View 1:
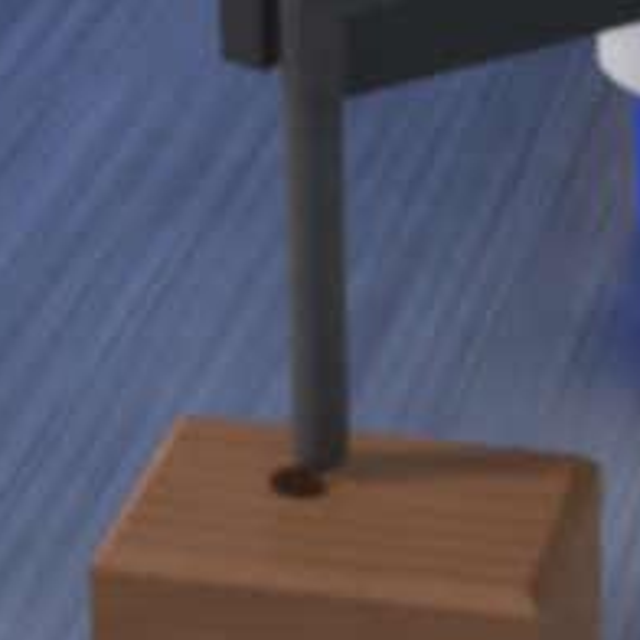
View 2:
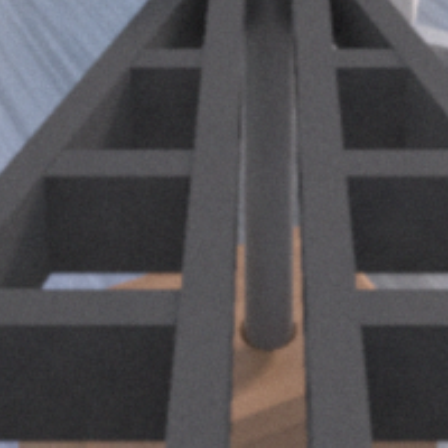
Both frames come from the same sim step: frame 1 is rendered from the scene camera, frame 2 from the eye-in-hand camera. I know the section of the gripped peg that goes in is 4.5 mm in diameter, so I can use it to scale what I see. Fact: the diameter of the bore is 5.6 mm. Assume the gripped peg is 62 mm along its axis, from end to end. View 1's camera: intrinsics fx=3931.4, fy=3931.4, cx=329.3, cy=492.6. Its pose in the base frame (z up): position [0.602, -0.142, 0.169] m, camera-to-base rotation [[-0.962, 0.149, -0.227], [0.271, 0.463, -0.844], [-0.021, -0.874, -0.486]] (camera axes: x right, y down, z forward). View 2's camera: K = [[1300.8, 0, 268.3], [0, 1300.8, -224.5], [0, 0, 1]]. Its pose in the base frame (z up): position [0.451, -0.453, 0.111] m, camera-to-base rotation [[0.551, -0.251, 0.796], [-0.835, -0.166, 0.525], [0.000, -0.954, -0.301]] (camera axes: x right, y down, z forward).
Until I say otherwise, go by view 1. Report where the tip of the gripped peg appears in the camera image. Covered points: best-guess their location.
[321, 468]
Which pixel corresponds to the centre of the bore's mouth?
[304, 481]
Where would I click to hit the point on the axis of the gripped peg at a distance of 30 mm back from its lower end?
[312, 108]
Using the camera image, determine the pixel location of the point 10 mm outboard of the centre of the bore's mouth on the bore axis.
[301, 364]
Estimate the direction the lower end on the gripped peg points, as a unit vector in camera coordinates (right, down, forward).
[0.02, 0.87, 0.49]
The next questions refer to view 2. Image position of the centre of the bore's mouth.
[267, 329]
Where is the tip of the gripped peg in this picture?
[268, 344]
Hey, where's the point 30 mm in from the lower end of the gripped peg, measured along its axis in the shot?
[268, 58]
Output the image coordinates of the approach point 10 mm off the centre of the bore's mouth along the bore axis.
[267, 240]
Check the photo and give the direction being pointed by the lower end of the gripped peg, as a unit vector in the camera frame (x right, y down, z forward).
[0.00, 0.95, 0.30]
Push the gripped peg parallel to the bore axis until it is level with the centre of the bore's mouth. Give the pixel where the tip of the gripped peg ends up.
[268, 345]
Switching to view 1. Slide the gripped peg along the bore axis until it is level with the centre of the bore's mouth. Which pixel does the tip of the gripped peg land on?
[321, 470]
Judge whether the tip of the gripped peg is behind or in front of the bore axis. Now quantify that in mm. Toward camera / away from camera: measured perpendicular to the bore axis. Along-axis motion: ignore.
Behind, 2 mm
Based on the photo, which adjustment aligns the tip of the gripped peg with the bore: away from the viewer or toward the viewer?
Toward
